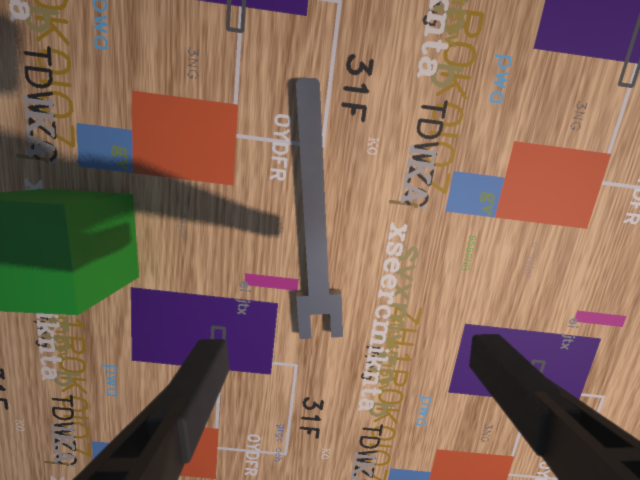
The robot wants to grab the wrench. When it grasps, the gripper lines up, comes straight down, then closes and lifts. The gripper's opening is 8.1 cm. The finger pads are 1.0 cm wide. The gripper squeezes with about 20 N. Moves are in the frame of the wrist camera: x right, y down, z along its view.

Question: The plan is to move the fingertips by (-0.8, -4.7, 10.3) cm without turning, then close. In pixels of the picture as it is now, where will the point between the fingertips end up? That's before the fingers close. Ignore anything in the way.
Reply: (322, 227)

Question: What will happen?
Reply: It's held firmly, and lifts cleanly.
